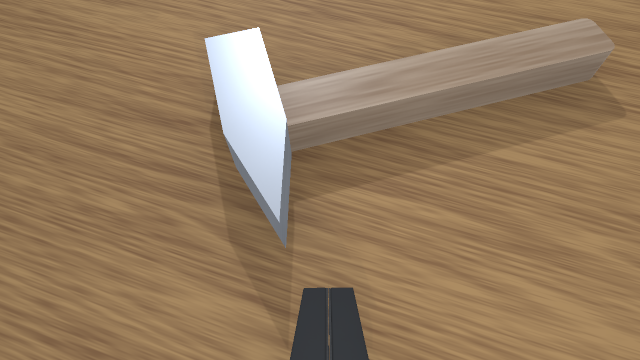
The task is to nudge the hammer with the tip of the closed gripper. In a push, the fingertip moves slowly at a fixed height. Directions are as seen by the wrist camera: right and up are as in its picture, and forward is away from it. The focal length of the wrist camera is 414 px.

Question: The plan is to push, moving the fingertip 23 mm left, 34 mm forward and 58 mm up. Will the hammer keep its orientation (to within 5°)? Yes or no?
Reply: No

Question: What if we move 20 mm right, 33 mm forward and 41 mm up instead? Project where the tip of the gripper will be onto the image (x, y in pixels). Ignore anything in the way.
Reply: (375, 178)

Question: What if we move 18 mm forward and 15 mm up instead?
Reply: (327, 250)
